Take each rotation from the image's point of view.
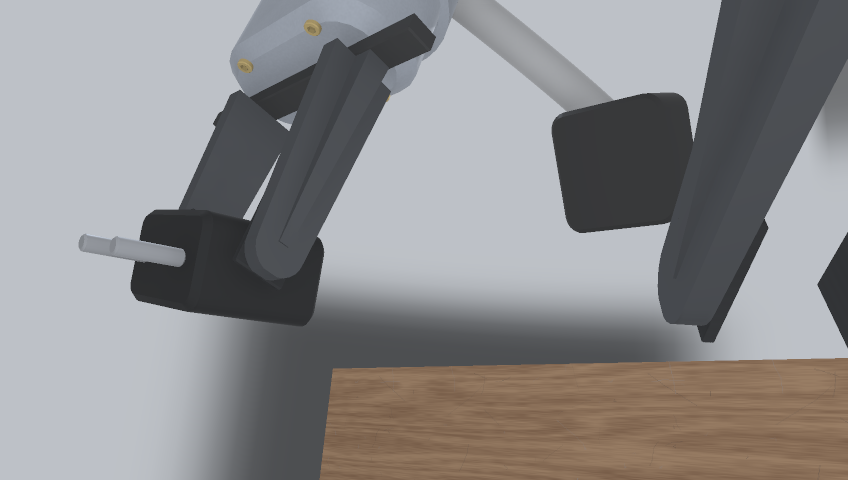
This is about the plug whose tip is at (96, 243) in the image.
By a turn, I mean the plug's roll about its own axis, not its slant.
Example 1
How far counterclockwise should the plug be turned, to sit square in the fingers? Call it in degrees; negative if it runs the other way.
10.9

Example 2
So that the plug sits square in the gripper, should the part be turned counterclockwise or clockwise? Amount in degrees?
10.9 deg counterclockwise

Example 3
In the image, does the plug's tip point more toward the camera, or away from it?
Toward
